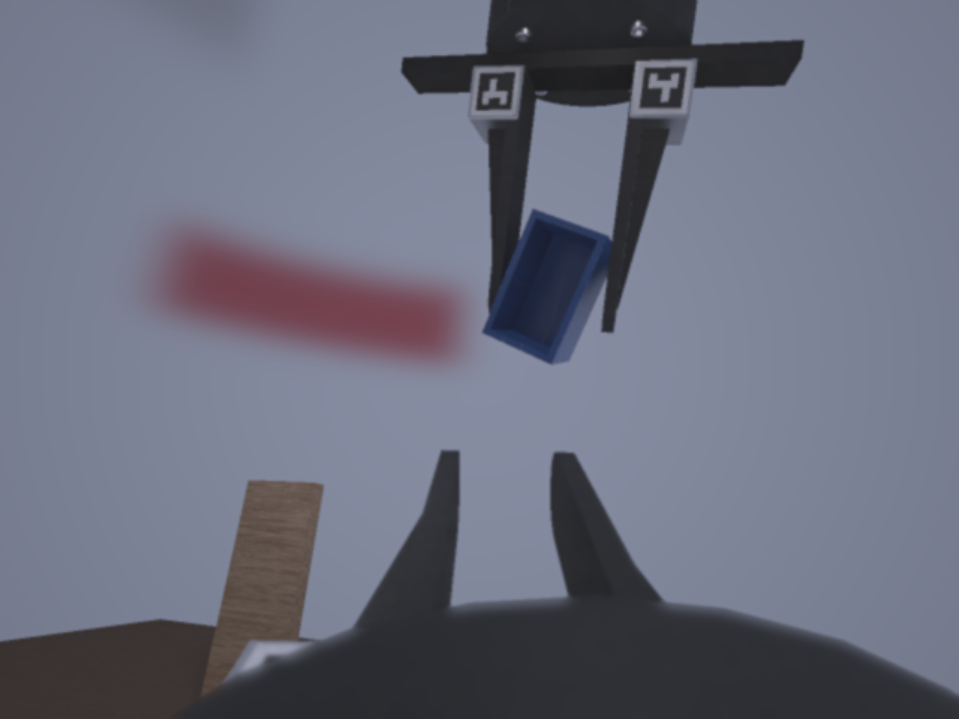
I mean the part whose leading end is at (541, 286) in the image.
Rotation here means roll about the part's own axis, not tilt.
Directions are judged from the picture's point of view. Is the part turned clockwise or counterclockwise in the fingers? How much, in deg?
17.0° clockwise
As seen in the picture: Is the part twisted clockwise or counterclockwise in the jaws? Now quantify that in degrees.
17.0° clockwise
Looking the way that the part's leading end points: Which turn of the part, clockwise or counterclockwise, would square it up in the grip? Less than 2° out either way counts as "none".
clockwise
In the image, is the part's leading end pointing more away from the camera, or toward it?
toward
